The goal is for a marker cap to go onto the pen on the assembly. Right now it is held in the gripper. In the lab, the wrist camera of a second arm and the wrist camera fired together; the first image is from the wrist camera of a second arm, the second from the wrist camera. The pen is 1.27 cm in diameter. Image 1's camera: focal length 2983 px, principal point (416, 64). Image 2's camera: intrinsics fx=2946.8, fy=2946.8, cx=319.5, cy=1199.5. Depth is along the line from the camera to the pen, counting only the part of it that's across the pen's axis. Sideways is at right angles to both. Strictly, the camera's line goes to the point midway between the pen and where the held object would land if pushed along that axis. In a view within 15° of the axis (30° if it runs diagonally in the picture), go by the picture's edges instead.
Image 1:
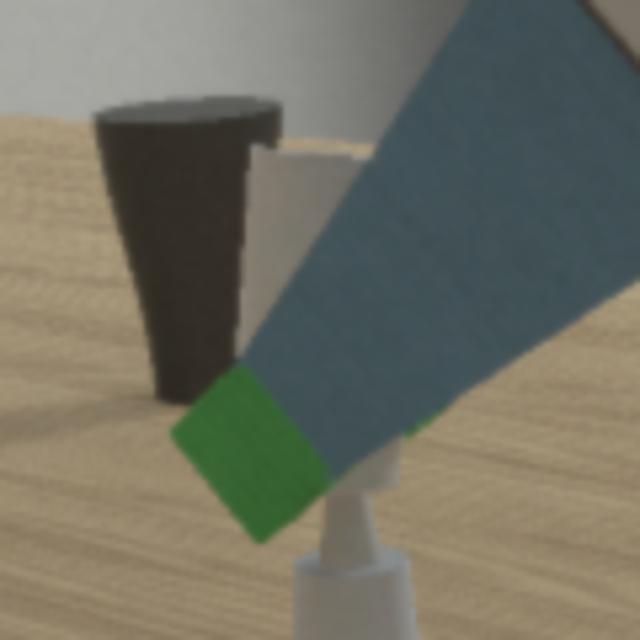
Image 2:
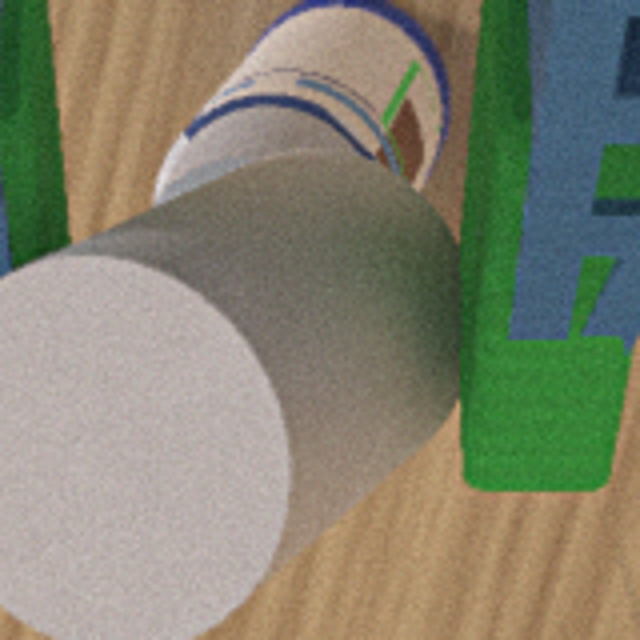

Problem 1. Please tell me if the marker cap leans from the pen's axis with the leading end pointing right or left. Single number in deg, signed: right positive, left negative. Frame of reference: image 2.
10

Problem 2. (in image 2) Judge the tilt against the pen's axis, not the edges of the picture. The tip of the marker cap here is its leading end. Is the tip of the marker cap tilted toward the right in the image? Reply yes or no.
yes
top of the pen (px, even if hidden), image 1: (346, 483)
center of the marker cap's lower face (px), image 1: (313, 480)
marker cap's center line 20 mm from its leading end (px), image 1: (327, 272)
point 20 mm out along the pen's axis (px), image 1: (333, 281)
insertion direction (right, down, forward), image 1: [0.06, 0.99, 0.11]
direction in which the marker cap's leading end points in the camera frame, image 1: [-0.07, 1.00, -0.02]
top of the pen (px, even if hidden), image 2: (220, 303)
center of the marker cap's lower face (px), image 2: (321, 317)
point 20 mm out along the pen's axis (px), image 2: (154, 406)
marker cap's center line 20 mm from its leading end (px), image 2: (192, 401)
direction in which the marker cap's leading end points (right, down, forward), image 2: [0.29, -0.44, 0.85]
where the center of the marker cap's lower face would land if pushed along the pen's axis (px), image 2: (324, 310)
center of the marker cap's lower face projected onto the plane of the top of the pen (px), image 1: (314, 496)
